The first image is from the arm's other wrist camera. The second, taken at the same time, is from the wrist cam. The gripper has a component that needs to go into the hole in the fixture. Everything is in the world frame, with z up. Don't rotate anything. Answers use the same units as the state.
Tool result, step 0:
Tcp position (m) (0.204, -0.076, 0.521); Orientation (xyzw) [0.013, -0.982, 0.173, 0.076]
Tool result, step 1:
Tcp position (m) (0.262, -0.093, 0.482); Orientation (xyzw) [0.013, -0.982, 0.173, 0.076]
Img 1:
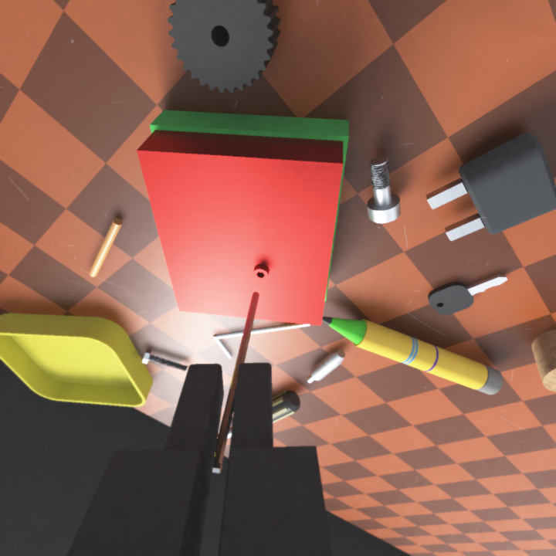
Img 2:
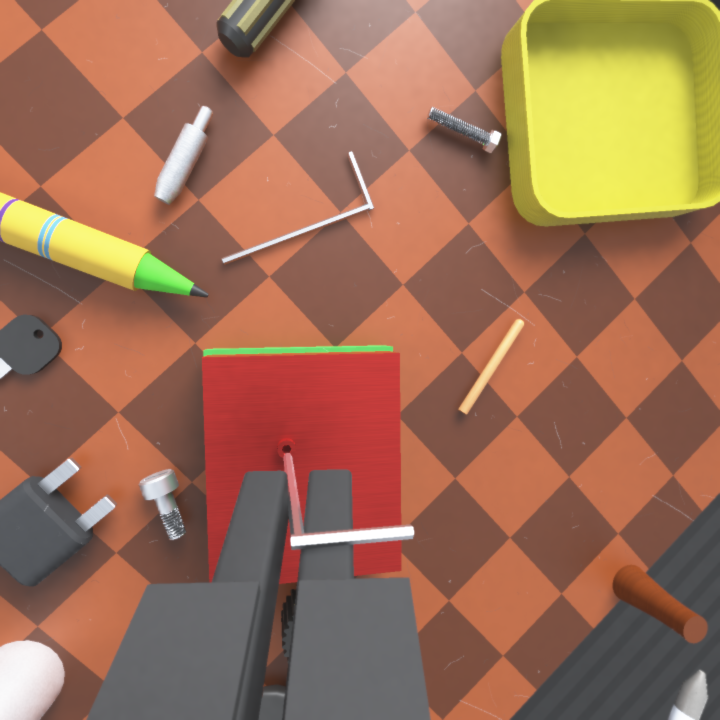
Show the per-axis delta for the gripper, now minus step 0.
(0.058, -0.017, -0.039)
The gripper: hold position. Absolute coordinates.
(0.262, -0.093, 0.482)
